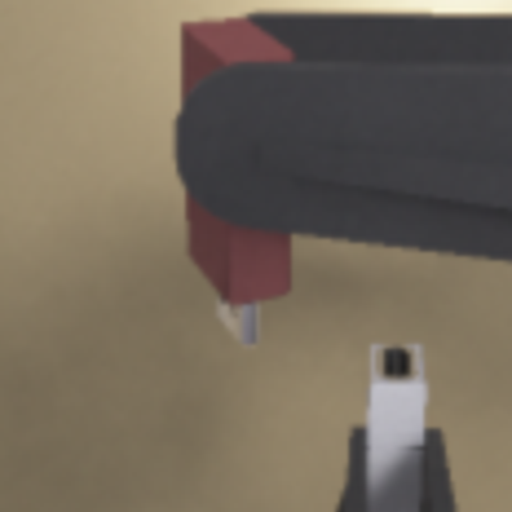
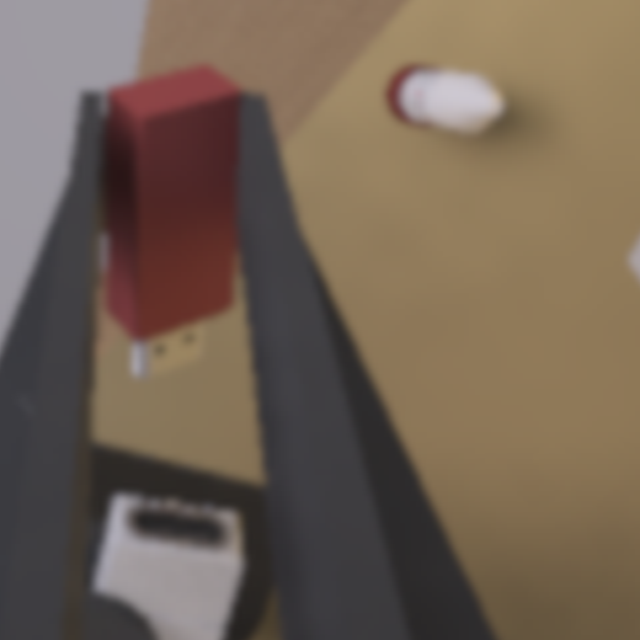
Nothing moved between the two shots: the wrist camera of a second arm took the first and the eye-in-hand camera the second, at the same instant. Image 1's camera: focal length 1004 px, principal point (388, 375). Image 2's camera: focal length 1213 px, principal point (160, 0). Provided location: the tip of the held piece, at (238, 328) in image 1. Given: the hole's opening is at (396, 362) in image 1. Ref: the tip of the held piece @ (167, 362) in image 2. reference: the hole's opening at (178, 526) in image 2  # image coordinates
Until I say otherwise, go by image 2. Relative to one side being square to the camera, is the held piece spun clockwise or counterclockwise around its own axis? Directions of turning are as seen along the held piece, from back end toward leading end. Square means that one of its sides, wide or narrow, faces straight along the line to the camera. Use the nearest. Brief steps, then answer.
Across its leading end, its midline runs from (134, 375) to (198, 350)
Square to the camera, that would run from (129, 361) to (204, 364)
So it's rolled about 32° counterclockwise
Answer: Counterclockwise
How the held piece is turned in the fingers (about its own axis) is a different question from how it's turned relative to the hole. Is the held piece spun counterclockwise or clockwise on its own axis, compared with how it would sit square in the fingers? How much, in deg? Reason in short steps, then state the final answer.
Across its leading end, its midline runs from (134, 375) to (198, 350)
Square in the fingers, that would run from (129, 362) to (204, 363)
So it's rolled about 30° counterclockwise
Answer: 30° counterclockwise
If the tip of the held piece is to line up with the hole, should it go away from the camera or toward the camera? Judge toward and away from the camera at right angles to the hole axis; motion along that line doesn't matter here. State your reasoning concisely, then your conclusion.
Image 2: leading end at (167, 362), hole at (178, 526)
Image 1: leading end at (238, 328), hole at (396, 362)
Let g be the gap along the axis, d the offset away from image 2's camera, and s the offset to the right in image 2
s ≈ -5.2 mm
In image 2 it looks 15.4 mm out along the axis: 0.74 g + 0.67 d + 0.02 s = 15.4
In image 1 it looks -18.4 mm across the axis (right is positive): -0.99 d + 0.16 s = -18.4
Solving: g = 4.9 mm, d = 17.7 mm
Answer: Toward
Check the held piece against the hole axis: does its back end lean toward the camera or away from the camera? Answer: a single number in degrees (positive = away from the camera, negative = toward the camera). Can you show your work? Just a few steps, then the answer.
If it were straight, the held piece would be seen about 55° from end-on
It's seen about 51° from end-on
Its back end leans 55 - 51 = 4° toward the camera, so its leading end points away from the camera
Answer: -4
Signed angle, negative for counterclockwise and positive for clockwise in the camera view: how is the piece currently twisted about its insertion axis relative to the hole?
-30°
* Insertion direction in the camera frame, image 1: [-0.02, 0.90, 0.43]
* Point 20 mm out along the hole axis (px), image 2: (223, 354)
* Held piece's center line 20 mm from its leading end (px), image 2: (171, 206)
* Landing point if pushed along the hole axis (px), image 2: (158, 398)
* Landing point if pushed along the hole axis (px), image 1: (240, 365)
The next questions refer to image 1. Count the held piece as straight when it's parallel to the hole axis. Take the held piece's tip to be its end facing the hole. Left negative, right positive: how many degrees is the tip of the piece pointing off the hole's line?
-2°
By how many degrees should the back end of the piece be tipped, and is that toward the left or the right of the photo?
2°, toward the left.
